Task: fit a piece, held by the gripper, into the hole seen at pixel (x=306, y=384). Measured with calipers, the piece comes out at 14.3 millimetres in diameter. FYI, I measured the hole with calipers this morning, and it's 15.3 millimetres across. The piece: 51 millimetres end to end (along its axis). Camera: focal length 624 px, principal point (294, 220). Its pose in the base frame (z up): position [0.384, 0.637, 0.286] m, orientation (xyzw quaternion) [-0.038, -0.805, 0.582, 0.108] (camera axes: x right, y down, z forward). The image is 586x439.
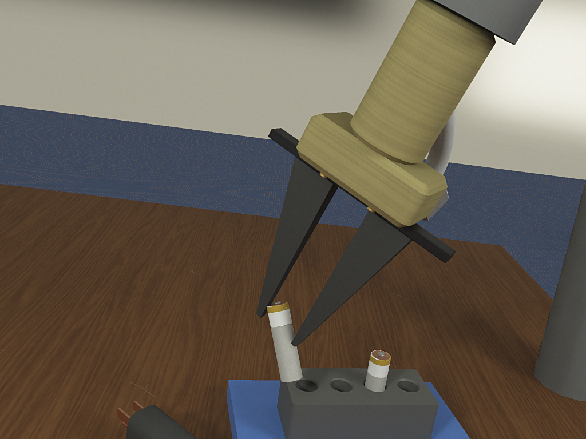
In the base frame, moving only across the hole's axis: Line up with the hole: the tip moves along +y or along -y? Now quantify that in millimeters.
-y, 19 mm
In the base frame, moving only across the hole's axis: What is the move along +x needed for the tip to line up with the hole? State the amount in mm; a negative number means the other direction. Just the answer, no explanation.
-16
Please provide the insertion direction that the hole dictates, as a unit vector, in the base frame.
[0.00, 0.00, -1.00]
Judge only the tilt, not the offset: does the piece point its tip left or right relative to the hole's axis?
right
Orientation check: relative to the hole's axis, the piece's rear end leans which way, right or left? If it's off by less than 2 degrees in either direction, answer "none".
left
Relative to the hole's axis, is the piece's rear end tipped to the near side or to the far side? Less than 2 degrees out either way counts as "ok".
far side
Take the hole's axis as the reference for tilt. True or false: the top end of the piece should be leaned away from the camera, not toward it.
False
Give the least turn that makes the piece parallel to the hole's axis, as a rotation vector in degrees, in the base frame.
[-23, -14, 0]
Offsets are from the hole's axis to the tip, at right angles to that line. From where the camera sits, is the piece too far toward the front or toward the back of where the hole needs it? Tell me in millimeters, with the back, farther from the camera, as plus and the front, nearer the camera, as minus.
-23 mm
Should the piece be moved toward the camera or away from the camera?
away from the camera
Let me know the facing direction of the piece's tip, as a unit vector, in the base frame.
[-0.24, 0.38, -0.89]
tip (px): (291, 379)
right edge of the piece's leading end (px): (302, 377)
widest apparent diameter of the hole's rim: 22 px
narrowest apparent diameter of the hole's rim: 12 px
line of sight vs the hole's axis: 58 degrees
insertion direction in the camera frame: [-0.13, 0.95, 0.30]
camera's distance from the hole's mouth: 44.7 cm
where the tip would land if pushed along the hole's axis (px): (288, 400)
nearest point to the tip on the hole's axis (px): (309, 364)
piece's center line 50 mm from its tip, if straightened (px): (302, 310)
